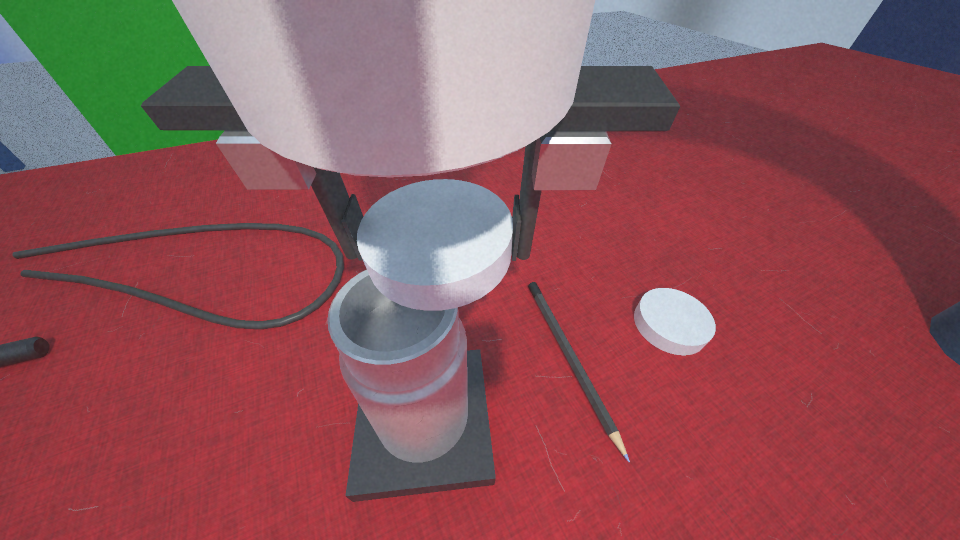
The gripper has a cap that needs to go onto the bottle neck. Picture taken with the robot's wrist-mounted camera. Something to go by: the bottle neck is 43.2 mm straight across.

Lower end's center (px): (440, 251)
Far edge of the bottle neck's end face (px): (389, 262)
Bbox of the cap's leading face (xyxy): [368, 206, 511, 311]
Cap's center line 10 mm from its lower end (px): (436, 230)
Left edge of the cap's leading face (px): (368, 266)
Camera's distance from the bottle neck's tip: 11.9 cm
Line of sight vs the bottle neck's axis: 39.4 degrees
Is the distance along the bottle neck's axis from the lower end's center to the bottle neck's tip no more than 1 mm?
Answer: No
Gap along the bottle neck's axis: 12.0 mm
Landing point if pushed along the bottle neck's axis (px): (442, 275)
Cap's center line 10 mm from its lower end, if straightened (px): (438, 228)
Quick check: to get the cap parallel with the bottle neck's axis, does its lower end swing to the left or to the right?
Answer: Left
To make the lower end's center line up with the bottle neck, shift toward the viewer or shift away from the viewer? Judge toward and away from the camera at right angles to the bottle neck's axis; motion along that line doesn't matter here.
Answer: Toward
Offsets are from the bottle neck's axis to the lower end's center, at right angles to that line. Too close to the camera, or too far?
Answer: Too far.
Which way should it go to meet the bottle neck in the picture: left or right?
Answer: Left
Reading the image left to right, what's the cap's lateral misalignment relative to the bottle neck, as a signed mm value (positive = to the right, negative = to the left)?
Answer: +18.2 mm
